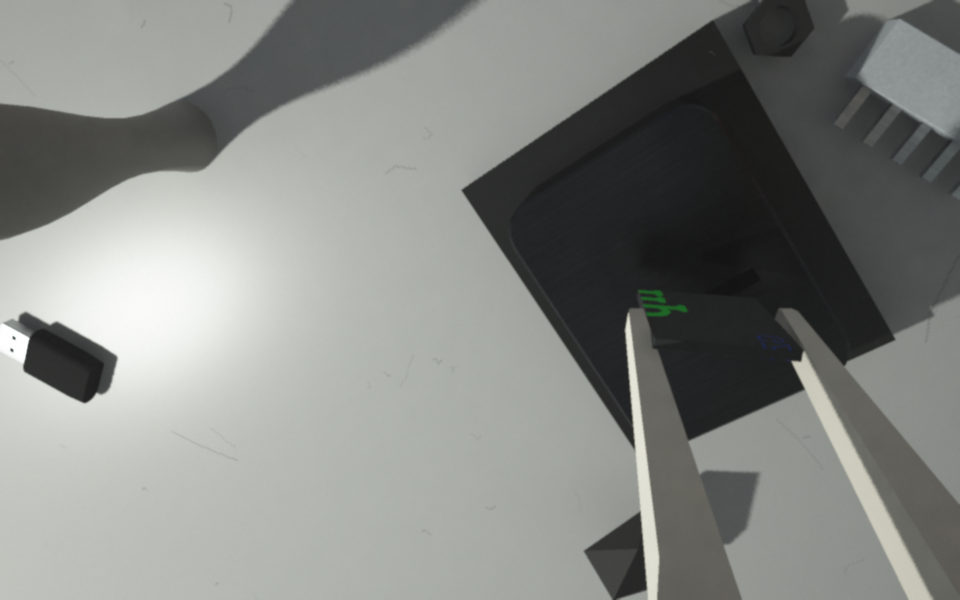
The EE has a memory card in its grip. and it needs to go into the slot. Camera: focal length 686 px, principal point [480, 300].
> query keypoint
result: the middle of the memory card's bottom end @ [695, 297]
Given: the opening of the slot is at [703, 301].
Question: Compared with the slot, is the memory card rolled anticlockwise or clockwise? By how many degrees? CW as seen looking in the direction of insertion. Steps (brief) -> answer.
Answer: Across its leading end, its midline runs from [637, 293] to [754, 302]
Matched to the slot, that would run from [645, 326] to [748, 268]
So it's rolled about 37° clockwise
Final answer: Clockwise, 37°
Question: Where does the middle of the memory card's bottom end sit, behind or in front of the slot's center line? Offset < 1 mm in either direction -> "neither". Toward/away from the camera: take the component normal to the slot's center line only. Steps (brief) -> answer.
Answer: Leading end at [695, 297], slot at [703, 301]
Gap along the axis ≈ 9.9 mm
Pushed straight in, it lands at [692, 283]
Its miss has a component of 20.0 px toward the viewer
Scale that way ≈ 4.22 px/mm
Offset = 20.0 / 4.22 = 4.7 mm
Final answer: In front
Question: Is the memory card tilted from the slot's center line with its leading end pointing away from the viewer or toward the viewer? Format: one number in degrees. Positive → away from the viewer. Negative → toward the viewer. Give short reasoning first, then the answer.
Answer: If it were straight, the memory card would be seen about 19° from end-on
It's seen about 18° from end-on
Its back end leans 19 - 18 = 1° toward the viewer, so its leading end points away from the viewer
Final answer: +1
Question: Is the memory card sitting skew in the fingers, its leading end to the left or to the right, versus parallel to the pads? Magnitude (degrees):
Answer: Right, 8°
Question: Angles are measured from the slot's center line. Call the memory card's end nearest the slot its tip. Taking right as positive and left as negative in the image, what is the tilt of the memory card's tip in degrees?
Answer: -6°
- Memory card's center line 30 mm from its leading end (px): [724, 345]
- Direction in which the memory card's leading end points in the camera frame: [0.14, -0.27, 0.95]
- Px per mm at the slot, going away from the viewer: 4.2
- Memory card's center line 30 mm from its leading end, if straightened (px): [707, 355]
